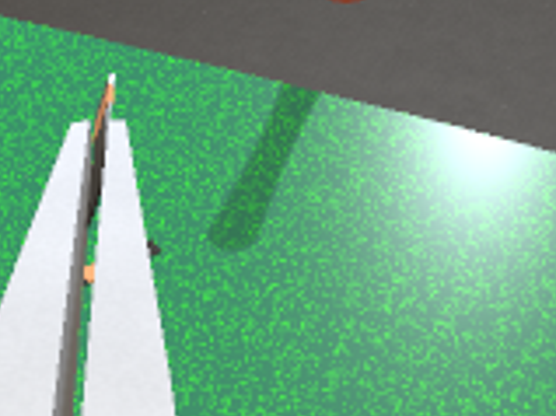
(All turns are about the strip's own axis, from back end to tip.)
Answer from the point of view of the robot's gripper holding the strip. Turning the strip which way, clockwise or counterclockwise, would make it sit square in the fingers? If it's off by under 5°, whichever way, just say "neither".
counterclockwise

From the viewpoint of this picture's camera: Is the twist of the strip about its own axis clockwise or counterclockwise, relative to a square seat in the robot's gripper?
clockwise
